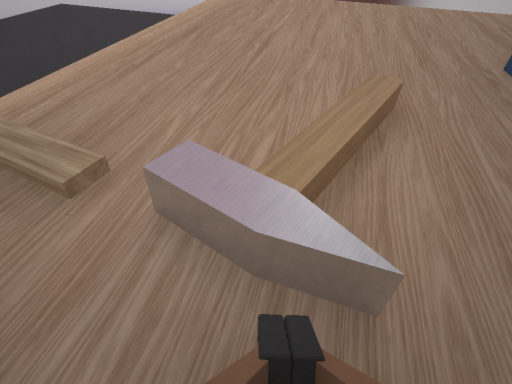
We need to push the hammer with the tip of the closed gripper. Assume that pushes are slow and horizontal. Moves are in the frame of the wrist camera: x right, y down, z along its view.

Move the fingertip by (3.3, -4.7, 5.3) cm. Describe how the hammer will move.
It slides, and turns counterclockwise by about 35° (seen from above).

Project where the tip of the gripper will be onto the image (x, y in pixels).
(341, 194)

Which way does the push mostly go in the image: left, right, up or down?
up

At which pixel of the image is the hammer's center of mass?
(254, 203)

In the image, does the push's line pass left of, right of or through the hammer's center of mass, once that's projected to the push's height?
Right of it
